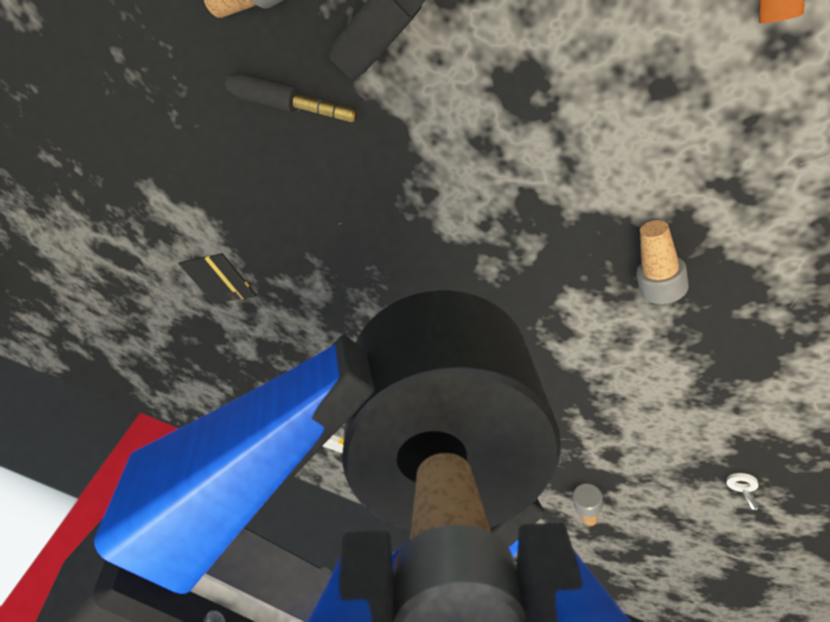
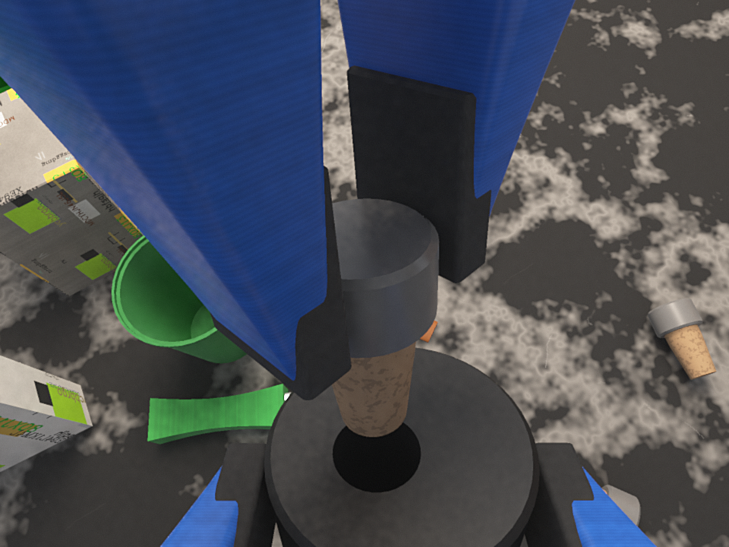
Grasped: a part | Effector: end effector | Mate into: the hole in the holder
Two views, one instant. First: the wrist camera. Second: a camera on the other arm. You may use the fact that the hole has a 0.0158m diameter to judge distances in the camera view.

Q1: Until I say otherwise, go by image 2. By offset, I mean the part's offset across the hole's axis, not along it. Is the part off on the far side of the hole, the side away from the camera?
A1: Yes
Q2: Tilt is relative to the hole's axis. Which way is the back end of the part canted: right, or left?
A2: It's canted left.
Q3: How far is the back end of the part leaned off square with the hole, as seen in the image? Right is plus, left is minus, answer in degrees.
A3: -2°
